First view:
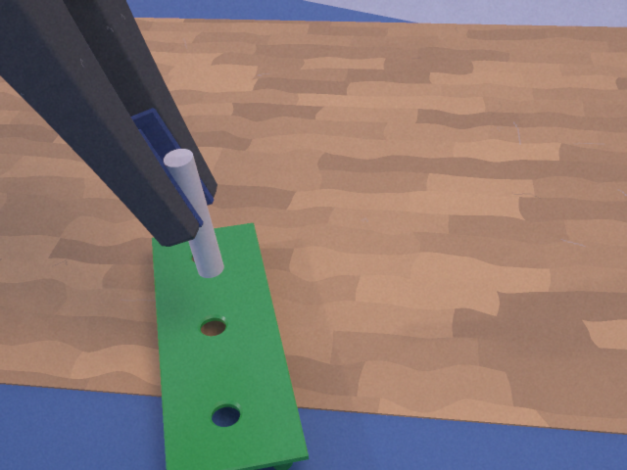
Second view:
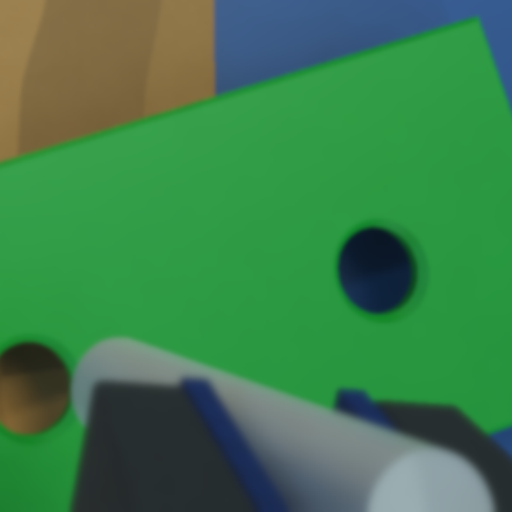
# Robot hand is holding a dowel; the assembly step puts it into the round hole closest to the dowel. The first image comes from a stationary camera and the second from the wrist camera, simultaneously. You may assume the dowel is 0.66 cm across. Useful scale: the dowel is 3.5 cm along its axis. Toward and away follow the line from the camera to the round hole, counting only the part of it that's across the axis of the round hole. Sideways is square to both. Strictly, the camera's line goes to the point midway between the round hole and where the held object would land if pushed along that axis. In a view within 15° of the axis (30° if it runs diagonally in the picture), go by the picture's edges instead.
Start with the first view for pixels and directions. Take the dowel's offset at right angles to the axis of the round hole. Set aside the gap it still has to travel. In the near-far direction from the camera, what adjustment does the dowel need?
Move it farther from the camera.
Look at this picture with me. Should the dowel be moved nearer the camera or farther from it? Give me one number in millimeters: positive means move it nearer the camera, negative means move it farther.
-0.8 mm
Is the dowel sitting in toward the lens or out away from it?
in
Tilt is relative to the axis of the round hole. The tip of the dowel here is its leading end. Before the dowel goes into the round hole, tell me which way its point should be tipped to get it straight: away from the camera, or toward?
Toward
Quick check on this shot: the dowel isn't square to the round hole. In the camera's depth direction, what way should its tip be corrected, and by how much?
Toward the camera, 3.7°
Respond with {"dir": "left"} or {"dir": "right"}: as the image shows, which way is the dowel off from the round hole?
{"dir": "right"}
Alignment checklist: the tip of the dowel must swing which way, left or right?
left
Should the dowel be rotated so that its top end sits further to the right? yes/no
yes
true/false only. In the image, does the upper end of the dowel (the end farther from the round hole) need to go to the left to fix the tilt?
false
